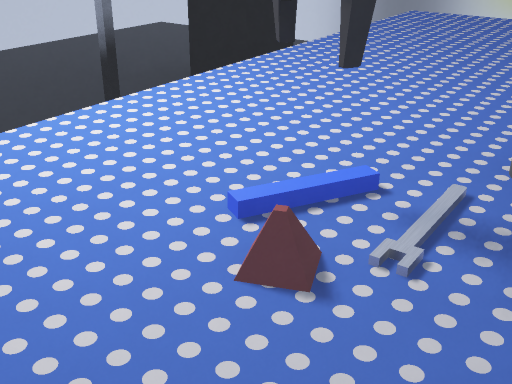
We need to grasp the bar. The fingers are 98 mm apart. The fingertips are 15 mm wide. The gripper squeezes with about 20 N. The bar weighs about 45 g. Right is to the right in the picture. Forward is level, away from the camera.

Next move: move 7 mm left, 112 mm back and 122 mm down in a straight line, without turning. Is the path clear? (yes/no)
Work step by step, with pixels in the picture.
Path of the gripper's tip: [314, 53] to [311, 260]
Height above the table: 130 mm to 8 mm
Nothing is in the way.
Answer: yes
